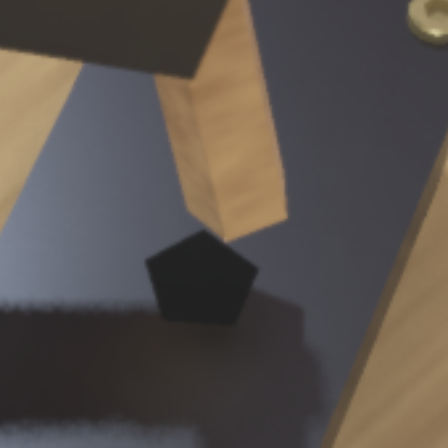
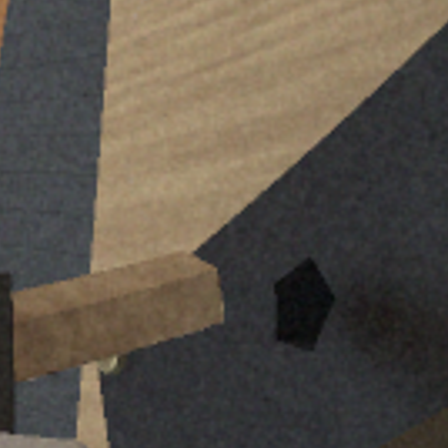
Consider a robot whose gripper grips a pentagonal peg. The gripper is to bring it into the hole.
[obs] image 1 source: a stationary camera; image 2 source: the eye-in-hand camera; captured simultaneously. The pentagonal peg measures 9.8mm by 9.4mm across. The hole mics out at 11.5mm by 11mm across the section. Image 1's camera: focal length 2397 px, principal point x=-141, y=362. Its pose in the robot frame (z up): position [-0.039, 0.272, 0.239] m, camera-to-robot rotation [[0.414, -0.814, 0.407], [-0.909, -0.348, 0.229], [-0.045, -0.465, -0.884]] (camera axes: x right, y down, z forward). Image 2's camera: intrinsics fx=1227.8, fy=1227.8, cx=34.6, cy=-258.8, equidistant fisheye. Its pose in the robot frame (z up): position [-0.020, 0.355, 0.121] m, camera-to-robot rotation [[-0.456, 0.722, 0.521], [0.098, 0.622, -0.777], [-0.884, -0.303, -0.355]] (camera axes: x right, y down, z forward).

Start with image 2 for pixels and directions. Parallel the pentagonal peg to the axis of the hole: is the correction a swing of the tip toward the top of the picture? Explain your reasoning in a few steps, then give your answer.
Tip at x=202, y=290
20 mm back along its center line: x=50, y=333
If it were straight, that would be at x=45, y=272
The difference has a component of 59.6 px toward the bottom of the picture
At about 9.28 px/mm, that's 59.6 / 9.28 = 6.4 mm
Its back end leans asin(6.4 / 20) = 19° that way, so its tip points toward the top of the picture
So: No
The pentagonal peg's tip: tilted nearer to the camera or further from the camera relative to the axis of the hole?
Further
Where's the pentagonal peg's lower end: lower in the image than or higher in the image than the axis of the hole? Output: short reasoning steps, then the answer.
Tip at x=202, y=290, hole at x=301, y=305
Gap along the axis ≈ 11.8 mm
Pushed straight in, it lands at x=284, y=298
Its miss has a component of 6.2 px toward the top of the picture
Scale that way ≈ 8.36 px/mm
Offset = 6.2 / 8.36 = 0.7 mm
So: Higher
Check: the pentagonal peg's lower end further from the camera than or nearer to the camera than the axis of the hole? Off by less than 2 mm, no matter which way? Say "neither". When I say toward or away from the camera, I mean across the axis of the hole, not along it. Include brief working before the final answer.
Image 2: tip at x=202, y=290, hole at x=301, y=305
Image 1: tip at x=242, y=206, hole at x=200, y=280
Let g be the gap along the axis, d the offset away from image 2's camera, and s the offset downward in image 2
s ≈ -0.7 mm
In image 2 it looks 11.3 mm out along the axis: 0.78 g + 0.63 d = 11.3
In image 1 it looks 2.8 mm across the axis (right is positive): 0.68 d - 0.74 s = 2.8
Solving: g = 11.8 mm, d = 3.4 mm
So: Further
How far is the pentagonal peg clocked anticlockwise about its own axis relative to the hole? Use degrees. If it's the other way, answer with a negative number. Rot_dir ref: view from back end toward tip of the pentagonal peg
+23
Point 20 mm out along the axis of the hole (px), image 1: x=218, y=173
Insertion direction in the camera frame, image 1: [0.04, 0.47, 0.88]
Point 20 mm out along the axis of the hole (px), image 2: x=155, y=292
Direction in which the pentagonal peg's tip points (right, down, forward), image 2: [0.86, 0.01, 0.51]
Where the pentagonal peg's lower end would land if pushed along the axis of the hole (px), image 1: x=231, y=268
